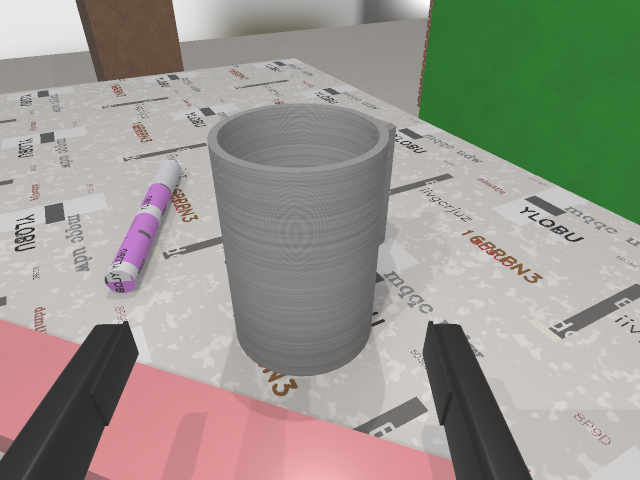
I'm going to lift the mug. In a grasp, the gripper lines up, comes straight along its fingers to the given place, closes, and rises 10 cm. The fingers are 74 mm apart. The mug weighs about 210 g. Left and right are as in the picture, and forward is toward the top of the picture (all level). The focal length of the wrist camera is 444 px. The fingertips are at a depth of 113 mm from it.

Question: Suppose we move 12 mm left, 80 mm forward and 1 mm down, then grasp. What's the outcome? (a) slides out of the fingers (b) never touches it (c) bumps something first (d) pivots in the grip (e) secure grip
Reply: c

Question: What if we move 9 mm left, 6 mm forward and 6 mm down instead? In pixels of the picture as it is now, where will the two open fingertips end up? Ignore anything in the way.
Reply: [114, 335] and [386, 335]

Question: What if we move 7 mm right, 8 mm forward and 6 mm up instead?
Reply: [167, 300] and [450, 299]

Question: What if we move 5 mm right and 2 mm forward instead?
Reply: [156, 330] and [443, 330]

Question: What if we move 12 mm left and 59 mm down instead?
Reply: [140, 460] and [364, 460]
